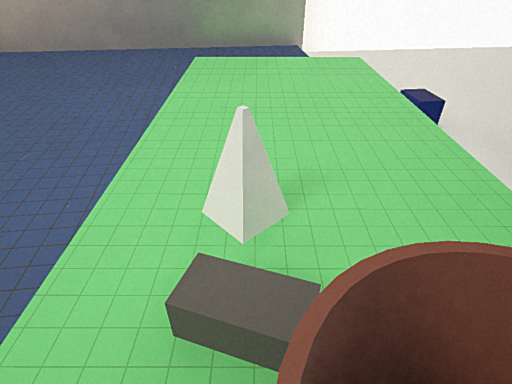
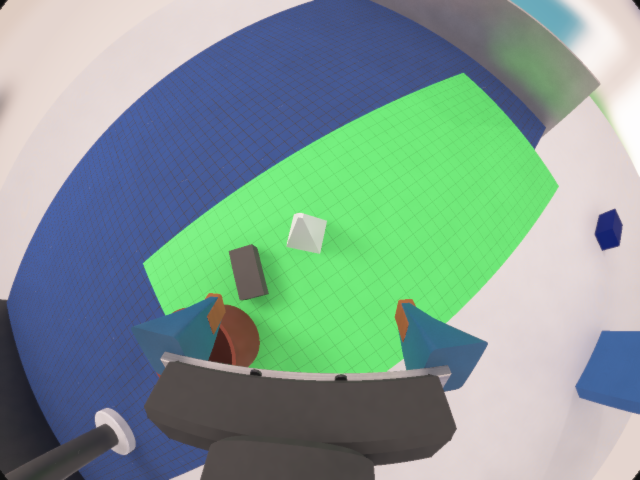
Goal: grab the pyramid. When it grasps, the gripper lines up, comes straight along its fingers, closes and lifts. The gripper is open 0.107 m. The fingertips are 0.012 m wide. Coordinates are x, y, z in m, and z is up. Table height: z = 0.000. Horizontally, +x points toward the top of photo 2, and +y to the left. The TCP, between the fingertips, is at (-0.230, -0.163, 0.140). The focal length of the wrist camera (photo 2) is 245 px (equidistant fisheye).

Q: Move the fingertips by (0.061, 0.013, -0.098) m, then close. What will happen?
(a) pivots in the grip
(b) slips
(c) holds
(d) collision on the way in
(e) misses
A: e
